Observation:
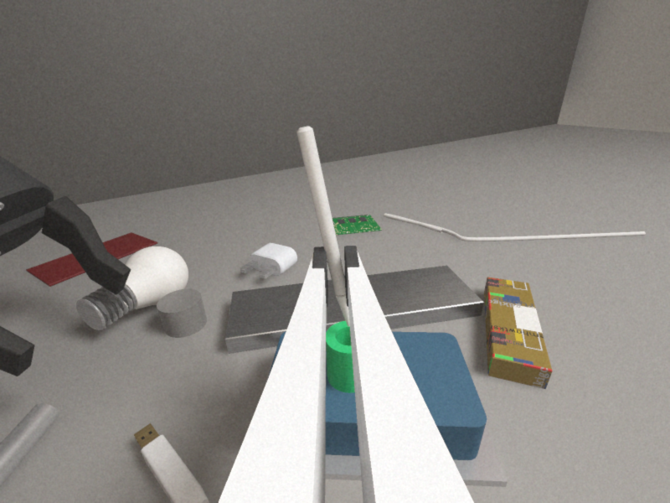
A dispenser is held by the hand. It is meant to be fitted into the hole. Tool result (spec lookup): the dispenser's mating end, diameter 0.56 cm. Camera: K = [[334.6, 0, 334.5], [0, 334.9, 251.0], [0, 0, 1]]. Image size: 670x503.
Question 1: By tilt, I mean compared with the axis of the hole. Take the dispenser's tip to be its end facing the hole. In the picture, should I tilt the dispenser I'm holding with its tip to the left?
Yes
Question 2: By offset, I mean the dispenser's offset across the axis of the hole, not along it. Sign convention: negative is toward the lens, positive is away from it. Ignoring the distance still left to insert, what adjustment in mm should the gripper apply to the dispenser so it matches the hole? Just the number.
-1.0
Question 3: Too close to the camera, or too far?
Too far.
